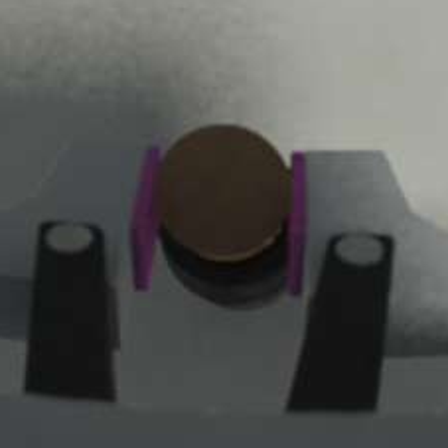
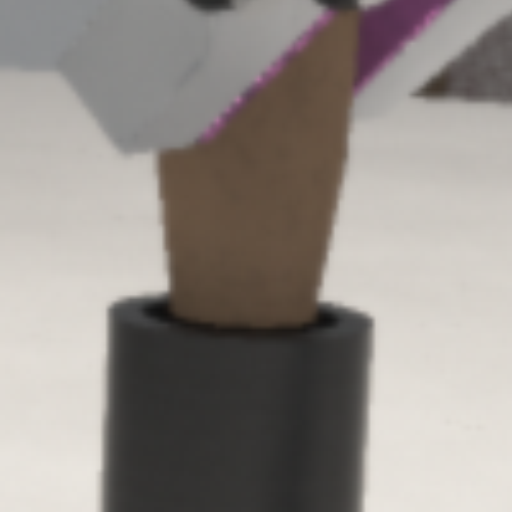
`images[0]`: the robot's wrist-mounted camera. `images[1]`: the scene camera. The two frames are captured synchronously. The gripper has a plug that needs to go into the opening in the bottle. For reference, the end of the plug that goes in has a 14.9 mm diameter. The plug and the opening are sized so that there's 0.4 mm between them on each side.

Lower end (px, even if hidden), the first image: [230, 214]
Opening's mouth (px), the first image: [230, 212]
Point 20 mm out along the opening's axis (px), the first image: [224, 194]
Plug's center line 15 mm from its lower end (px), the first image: [225, 200]
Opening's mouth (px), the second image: [239, 314]
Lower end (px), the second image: [242, 313]
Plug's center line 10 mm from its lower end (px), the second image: [248, 191]
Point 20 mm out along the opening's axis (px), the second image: [252, 69]
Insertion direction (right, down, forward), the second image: [-0.01, 0.99, 0.17]
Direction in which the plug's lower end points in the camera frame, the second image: [-0.01, 0.99, 0.17]
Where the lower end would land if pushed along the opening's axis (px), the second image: [242, 315]
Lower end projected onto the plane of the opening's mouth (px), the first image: [230, 214]
